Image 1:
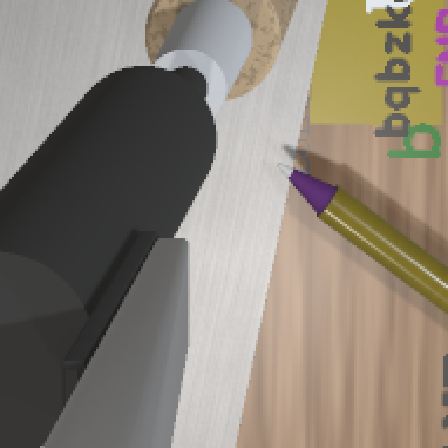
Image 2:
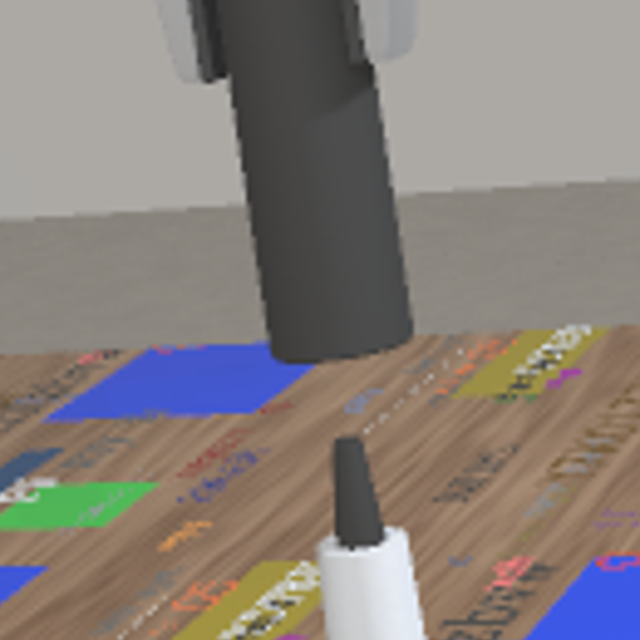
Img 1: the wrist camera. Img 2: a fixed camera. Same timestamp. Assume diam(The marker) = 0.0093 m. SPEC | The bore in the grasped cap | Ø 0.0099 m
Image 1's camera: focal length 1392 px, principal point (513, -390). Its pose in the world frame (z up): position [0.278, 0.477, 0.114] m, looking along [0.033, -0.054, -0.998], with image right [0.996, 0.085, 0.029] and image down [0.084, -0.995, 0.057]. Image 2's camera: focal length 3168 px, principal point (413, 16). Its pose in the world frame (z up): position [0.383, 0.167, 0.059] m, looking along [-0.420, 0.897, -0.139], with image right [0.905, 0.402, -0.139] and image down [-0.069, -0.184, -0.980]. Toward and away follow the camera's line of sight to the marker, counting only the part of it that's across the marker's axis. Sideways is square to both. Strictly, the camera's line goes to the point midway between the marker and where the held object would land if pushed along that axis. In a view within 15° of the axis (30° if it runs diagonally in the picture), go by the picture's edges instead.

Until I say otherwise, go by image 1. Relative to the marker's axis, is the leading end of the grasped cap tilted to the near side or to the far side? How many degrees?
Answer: 2° to the far side
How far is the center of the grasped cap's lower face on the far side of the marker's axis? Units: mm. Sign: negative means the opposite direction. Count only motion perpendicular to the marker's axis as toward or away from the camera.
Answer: -2.3
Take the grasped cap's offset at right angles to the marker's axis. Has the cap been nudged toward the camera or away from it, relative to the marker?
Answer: Toward it
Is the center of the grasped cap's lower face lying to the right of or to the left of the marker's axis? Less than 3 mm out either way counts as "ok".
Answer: ok
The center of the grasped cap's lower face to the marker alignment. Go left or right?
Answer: Right
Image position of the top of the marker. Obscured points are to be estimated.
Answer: (164, 128)
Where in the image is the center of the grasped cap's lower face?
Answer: (144, 138)
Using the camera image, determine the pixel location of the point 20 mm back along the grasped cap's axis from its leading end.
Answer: (75, 236)
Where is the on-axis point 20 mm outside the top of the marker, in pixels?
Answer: (111, 232)
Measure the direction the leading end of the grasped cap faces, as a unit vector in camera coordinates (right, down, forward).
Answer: [0.00, 0.00, 1.00]
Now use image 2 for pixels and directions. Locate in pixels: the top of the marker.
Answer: (346, 439)
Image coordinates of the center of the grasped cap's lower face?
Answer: (343, 347)
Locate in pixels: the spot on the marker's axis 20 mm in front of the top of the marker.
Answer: (315, 227)
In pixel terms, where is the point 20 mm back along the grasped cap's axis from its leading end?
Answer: (310, 133)
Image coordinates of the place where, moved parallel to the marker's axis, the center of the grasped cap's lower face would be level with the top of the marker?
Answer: (355, 431)
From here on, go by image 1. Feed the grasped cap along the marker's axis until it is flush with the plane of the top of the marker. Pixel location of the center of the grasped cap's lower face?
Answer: (163, 102)
